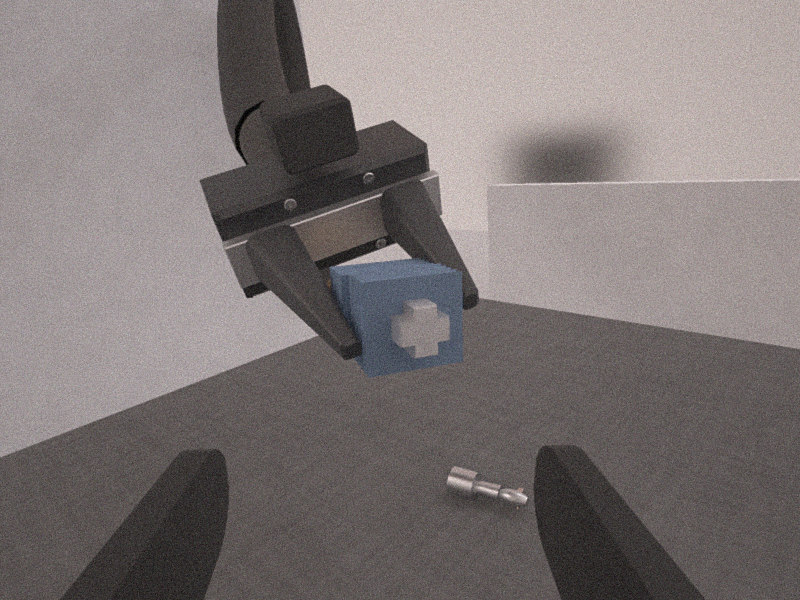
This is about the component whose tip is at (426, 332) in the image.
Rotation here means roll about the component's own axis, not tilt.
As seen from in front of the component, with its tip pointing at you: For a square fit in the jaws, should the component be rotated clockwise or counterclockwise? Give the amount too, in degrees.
counterclockwise, 15°
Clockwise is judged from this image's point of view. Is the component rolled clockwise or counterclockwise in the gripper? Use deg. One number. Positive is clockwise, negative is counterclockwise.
15
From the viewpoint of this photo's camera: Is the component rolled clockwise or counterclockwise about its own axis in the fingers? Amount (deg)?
clockwise, 15°
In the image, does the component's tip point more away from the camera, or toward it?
toward
